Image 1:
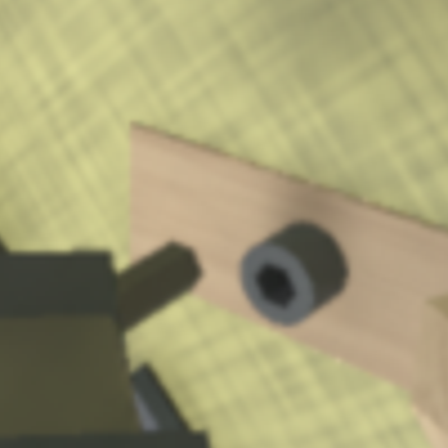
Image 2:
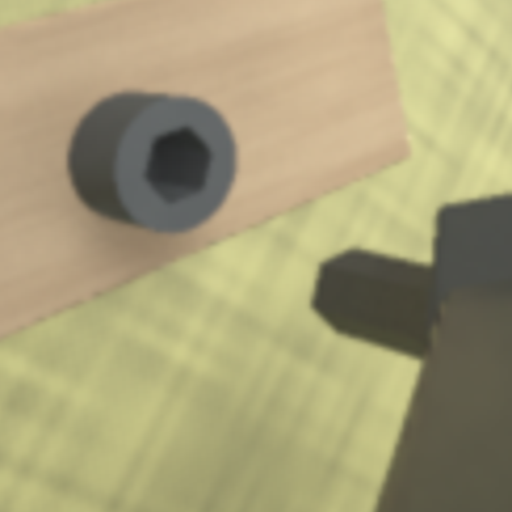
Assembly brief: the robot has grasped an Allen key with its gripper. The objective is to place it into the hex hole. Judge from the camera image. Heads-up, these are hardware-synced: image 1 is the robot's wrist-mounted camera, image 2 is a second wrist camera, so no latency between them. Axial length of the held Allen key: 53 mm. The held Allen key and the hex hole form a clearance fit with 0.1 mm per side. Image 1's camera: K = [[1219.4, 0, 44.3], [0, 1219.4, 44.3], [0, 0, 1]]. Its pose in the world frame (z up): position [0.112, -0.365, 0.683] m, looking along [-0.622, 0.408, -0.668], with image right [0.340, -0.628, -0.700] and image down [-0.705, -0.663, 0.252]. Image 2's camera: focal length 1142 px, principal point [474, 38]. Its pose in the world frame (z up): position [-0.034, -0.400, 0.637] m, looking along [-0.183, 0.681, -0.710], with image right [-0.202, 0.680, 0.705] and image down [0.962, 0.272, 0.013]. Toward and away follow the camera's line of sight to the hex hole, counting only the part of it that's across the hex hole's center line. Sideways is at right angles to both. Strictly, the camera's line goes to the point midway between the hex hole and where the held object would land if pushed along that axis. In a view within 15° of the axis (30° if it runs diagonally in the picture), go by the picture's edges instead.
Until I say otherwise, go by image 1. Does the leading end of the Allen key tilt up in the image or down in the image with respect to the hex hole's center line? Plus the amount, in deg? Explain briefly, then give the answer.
Leading end at [184, 263]
10 mm back along its center line: [145, 287]
If it were straight, that would be at [145, 287]
The difference has a component of 0.6 px down in the image
At about 6.5 px/mm, that's 0.6 / 6.5 = 0.1 mm
Its back end leans asin(0.1 / 10) = 1° that way, so its leading end points up in the image
Answer: 1 degree up
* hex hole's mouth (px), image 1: [275, 285]
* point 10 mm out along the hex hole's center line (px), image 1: [241, 307]
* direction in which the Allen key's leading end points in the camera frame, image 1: [0.69, -0.26, 0.67]
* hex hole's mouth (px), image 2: [178, 164]
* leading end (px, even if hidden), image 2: [340, 288]
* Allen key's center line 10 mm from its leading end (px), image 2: [403, 305]
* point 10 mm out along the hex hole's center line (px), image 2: [227, 173]
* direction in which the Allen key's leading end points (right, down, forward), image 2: [-0.70, -0.01, 0.72]
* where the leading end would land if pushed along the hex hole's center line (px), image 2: [224, 256]
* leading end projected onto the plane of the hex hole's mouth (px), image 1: [263, 216]
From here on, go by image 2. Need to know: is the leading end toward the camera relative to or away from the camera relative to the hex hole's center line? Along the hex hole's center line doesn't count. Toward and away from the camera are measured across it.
away
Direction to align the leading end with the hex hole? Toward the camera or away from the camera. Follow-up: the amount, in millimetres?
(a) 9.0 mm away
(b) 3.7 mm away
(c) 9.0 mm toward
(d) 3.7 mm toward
c
